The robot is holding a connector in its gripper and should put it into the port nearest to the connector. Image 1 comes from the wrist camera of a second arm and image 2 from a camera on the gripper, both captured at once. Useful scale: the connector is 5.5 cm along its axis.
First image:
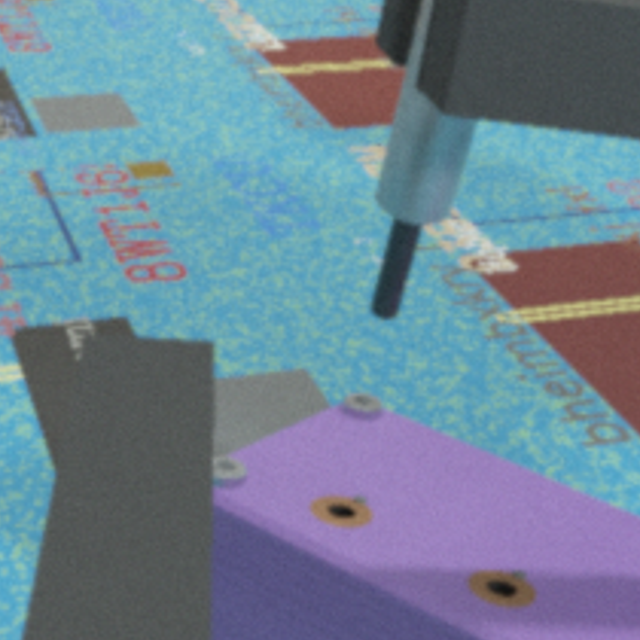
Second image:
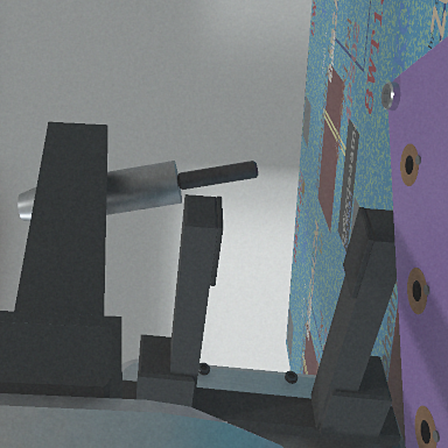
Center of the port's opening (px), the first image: (341, 511)
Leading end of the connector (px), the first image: (383, 313)
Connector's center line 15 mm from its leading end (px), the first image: (408, 221)
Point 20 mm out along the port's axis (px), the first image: (362, 388)
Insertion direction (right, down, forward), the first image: [-0.11, 0.90, 0.42]
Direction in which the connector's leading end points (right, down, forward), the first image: [-0.13, 0.74, 0.65]
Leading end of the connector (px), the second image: (257, 168)
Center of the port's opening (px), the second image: (409, 164)
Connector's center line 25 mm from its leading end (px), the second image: (148, 186)
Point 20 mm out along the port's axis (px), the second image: (318, 158)
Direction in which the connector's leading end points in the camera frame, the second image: [0.97, -0.18, -0.14]
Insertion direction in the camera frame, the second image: [1.00, 0.07, -0.01]
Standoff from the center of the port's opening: 33.0 mm
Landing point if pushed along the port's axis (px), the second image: (405, 179)
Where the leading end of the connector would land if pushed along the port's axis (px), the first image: (346, 525)
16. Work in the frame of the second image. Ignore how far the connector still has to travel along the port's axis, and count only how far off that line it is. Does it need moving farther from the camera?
No.
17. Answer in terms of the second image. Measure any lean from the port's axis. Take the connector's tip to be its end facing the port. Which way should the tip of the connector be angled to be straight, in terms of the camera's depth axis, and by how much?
Away from the camera, 8.7°
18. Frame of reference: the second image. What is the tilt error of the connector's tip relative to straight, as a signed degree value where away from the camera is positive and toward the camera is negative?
-8.7°
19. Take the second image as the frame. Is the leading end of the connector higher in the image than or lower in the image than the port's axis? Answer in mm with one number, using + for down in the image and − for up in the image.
3.3
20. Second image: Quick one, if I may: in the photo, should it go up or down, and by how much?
Up, 3.3 mm
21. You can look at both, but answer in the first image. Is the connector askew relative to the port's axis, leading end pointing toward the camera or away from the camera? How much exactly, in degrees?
15.7° away
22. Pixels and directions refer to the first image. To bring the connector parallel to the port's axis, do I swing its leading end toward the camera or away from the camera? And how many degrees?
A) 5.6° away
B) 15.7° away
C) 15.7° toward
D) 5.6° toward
C
